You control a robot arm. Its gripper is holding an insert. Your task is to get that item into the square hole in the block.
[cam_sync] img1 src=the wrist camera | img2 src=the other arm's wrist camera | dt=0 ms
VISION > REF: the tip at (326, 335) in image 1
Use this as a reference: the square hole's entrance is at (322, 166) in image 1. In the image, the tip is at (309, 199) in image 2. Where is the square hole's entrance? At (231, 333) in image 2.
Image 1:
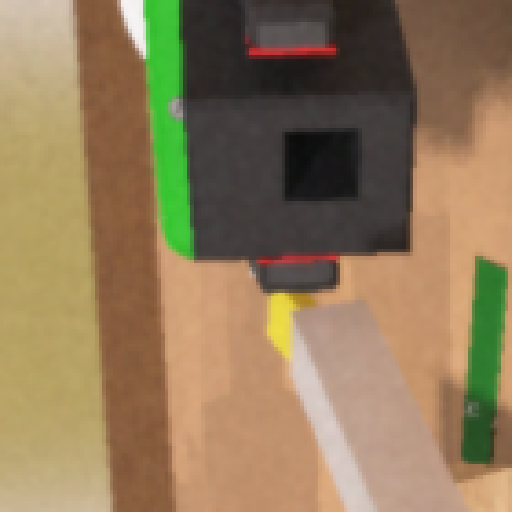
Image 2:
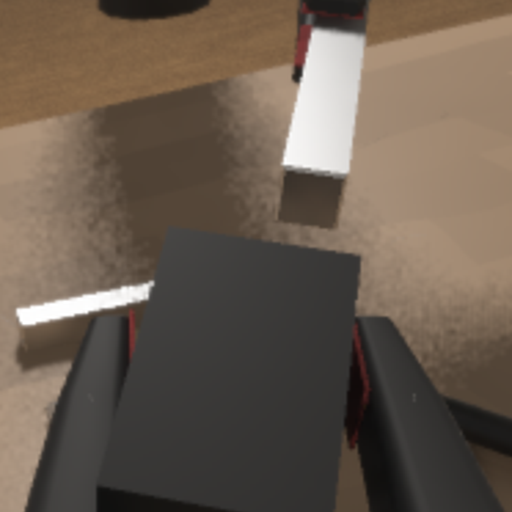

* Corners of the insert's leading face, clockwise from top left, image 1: (292, 310), (359, 301), (358, 358), (294, 368)
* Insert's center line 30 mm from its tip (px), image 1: (386, 468)
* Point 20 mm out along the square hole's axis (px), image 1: (332, 237)
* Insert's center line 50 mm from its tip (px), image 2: (330, 79)
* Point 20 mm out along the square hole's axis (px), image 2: (249, 245)
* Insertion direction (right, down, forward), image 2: [-0.22, 0.72, -0.66]
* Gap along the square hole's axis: 31.5 mm
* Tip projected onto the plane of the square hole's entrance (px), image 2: (288, 334)
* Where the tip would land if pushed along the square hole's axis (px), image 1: (311, 217)
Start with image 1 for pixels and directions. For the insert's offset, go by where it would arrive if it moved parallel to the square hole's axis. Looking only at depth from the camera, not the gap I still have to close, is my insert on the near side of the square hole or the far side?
It's on the far side.
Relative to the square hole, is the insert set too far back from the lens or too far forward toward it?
Too far back from the lens, 8.0 mm.
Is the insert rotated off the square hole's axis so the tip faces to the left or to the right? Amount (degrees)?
Left, 10 deg
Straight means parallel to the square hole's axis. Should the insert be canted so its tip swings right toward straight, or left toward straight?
Right
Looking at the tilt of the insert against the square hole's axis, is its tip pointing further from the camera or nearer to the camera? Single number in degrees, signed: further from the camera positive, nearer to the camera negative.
-2
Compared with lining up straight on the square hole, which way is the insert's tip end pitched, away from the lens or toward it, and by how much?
Toward the lens, 2°
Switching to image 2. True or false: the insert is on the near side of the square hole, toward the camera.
True
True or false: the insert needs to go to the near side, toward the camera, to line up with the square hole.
False
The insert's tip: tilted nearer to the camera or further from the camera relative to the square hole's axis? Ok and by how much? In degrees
Nearer, 10 deg
